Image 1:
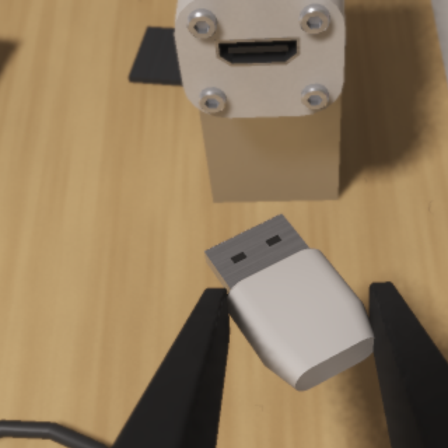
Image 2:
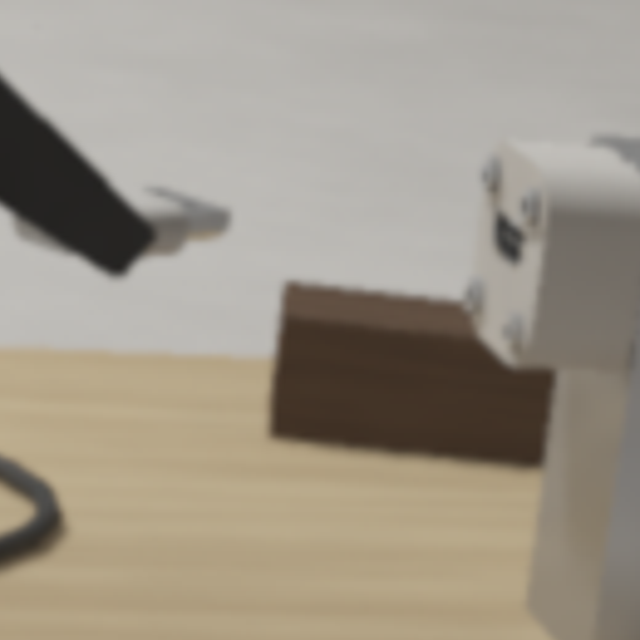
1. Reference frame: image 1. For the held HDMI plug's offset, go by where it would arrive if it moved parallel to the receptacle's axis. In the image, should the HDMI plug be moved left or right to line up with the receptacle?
Right

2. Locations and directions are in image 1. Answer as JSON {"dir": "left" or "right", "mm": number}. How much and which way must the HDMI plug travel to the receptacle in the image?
{"dir": "right", "mm": 1}

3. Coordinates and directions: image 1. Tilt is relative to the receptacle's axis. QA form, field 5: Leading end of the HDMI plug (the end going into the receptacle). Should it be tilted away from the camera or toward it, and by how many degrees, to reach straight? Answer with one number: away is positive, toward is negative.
-4°

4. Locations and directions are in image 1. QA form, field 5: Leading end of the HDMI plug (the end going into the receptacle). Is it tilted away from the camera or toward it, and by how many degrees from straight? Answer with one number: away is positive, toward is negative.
4°

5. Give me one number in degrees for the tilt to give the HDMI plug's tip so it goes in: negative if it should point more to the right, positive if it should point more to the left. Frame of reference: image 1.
-32°

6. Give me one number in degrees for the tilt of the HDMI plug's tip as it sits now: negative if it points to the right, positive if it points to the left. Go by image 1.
+32°

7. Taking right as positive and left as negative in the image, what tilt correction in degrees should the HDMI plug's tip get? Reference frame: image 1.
32°
